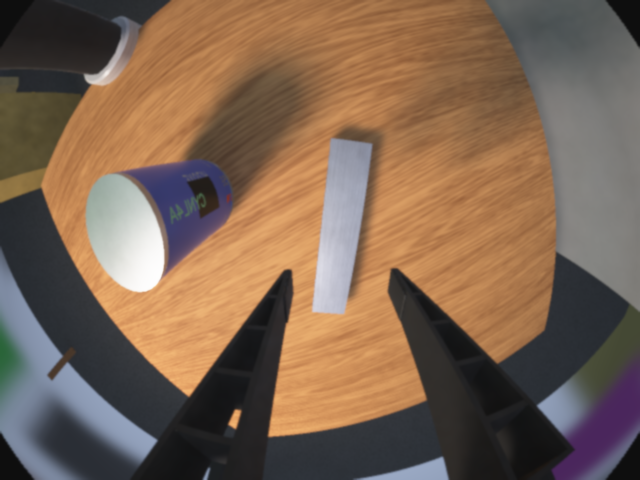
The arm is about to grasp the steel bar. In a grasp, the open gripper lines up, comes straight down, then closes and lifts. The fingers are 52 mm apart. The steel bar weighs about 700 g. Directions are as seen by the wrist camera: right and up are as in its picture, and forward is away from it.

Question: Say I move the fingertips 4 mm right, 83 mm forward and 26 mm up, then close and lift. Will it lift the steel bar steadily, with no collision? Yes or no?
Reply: Yes

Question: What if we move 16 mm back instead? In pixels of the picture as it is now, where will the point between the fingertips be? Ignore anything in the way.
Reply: (344, 287)

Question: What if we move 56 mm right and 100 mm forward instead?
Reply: (388, 262)
